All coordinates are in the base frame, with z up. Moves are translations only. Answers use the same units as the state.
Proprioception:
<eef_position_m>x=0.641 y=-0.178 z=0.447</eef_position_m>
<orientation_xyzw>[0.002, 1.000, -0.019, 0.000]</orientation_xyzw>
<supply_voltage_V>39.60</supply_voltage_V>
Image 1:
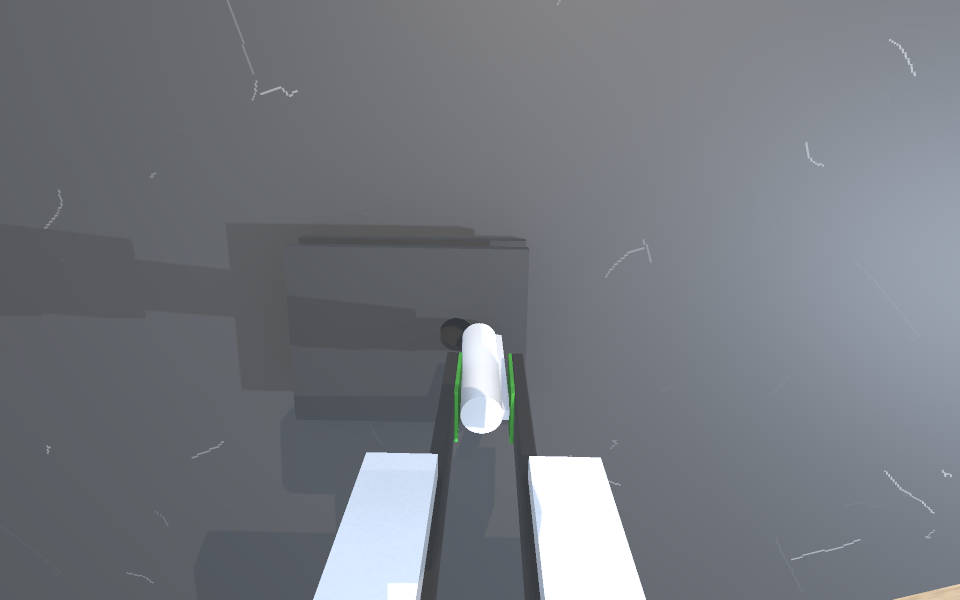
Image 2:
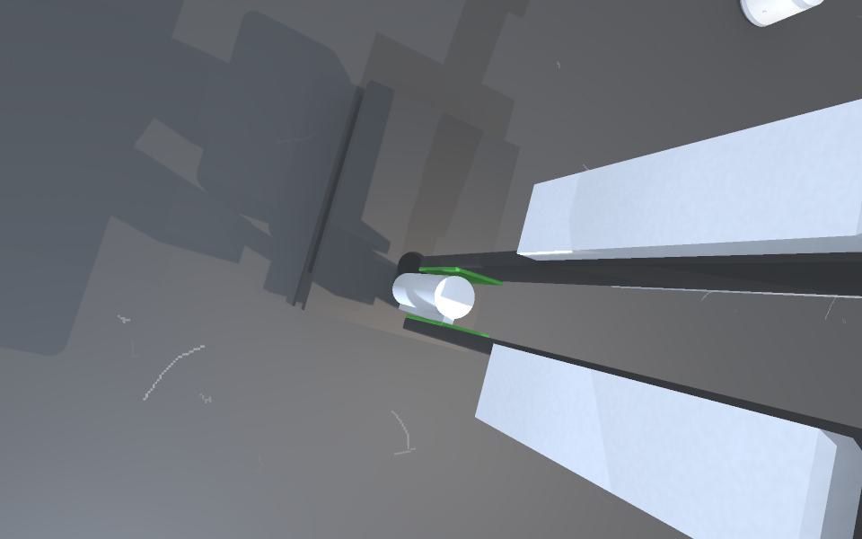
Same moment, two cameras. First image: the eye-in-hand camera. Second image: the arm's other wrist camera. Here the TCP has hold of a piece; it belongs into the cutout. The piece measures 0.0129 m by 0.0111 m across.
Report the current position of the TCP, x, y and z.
x=0.641 y=-0.178 z=0.447
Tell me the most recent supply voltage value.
39.60 V
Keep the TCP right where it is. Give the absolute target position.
x=0.641 y=-0.178 z=0.447
